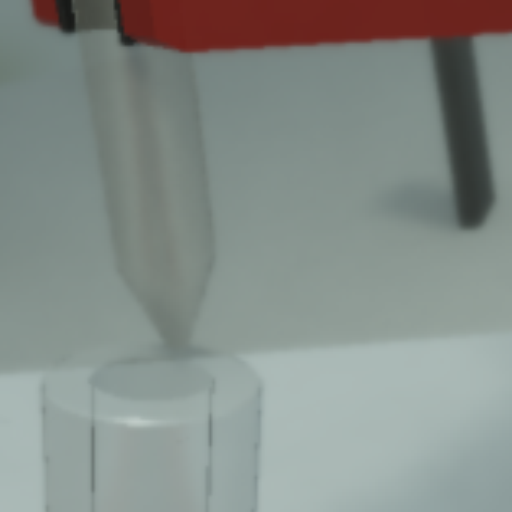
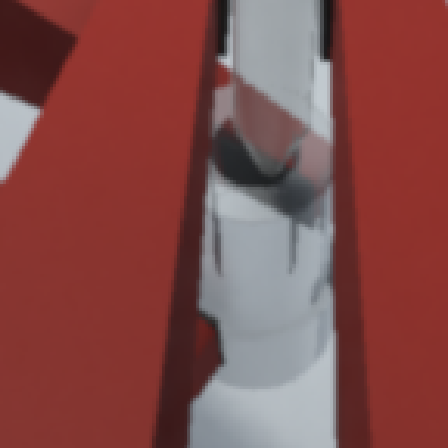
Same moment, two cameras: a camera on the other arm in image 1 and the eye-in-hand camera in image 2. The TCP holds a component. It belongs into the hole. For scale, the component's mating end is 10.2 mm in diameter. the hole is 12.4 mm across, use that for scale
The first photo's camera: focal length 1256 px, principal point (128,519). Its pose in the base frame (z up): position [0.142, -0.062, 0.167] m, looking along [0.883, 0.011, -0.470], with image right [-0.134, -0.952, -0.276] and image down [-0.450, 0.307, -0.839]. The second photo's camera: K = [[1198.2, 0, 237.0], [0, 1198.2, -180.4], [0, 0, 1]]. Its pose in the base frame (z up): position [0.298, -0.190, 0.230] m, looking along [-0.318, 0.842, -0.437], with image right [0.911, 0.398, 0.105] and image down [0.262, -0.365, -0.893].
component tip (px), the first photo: (178,343)
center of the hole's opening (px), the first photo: (151,378)
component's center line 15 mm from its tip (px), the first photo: (157,201)
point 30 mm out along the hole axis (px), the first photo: (154,63)
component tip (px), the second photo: (270,168)
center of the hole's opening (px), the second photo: (254,148)
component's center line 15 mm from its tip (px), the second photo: (272,84)
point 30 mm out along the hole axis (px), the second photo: (254,4)
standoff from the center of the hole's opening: 2.2 mm
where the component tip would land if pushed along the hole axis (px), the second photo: (270,177)
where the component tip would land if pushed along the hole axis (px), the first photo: (177,363)
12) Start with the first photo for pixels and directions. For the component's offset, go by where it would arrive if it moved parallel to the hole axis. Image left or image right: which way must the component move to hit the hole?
Image left
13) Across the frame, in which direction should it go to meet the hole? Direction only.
left
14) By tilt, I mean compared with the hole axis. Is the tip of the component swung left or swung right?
It's swung right.
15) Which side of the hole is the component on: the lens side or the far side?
the far side
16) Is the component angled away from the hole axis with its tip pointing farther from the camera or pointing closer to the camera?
farther
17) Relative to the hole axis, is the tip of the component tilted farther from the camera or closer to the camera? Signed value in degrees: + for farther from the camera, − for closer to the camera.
5
